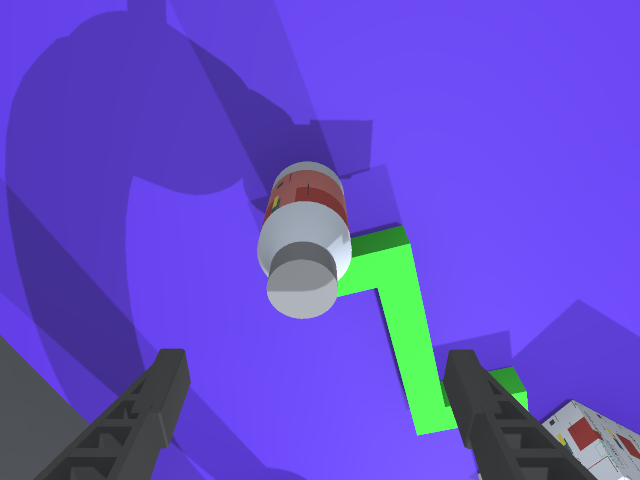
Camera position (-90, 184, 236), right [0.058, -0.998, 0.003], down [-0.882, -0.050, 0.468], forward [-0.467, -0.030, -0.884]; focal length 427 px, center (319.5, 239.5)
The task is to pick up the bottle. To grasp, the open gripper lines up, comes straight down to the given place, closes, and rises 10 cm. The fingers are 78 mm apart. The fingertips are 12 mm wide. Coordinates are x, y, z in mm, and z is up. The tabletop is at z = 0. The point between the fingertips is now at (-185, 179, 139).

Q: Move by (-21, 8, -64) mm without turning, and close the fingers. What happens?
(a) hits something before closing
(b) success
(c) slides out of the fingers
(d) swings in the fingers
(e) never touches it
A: c

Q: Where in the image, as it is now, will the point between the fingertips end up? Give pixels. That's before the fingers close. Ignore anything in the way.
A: (298, 297)

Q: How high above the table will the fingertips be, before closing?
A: 75 mm
